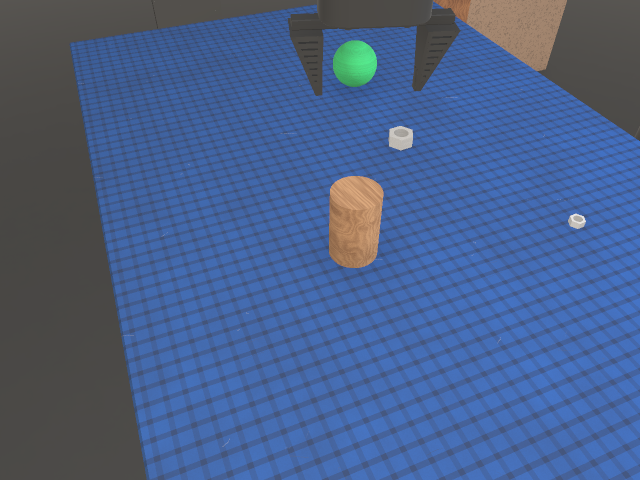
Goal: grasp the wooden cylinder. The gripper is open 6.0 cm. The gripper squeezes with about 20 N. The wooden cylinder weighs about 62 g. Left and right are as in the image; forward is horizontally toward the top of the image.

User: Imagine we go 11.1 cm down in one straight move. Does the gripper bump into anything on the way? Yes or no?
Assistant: No
